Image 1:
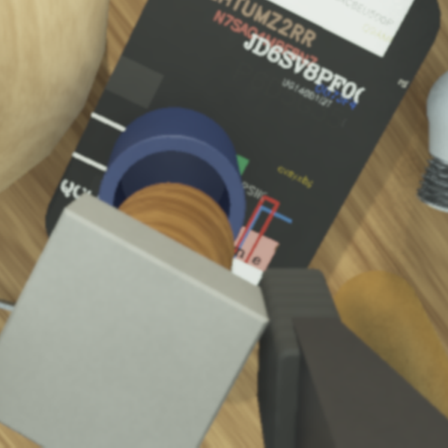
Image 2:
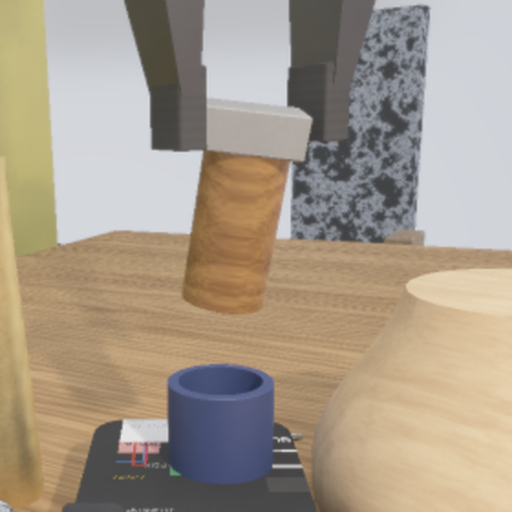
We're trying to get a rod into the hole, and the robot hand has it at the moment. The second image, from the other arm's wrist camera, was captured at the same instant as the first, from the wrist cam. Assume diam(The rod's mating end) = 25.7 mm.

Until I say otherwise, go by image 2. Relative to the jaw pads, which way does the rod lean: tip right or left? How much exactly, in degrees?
6° left

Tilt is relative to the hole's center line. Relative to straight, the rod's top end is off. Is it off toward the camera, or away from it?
toward

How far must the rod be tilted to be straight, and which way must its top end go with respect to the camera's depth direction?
5 degrees, top end away from the camera

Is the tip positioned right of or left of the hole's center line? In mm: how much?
1 mm right

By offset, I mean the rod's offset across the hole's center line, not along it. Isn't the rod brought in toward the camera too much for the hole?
Yes

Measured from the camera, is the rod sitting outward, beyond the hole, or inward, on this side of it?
Inward

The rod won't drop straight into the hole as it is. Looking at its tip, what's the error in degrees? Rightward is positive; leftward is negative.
-9°

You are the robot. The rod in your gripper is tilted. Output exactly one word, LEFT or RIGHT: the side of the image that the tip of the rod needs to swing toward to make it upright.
RIGHT
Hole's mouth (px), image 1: [171, 207]
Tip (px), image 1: [170, 246]
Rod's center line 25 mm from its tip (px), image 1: [152, 283]
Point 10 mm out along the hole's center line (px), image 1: [170, 222]
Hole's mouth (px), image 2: [220, 380]
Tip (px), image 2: [221, 299]
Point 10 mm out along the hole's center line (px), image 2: [220, 351]
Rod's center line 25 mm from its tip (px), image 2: [234, 222]
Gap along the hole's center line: 28 mm
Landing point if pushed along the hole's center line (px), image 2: [221, 382]
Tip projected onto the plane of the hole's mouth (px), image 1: [173, 199]
